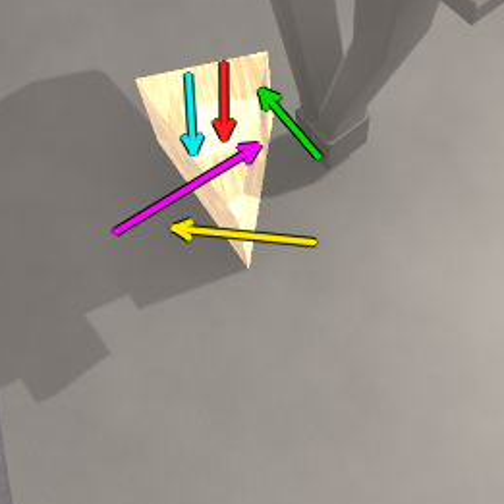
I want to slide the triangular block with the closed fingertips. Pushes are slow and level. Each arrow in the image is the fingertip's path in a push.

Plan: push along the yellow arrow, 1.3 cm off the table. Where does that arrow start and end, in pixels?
From (314, 242) to (174, 228)

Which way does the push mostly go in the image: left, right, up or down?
left

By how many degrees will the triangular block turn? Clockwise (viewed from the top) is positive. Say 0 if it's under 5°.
52
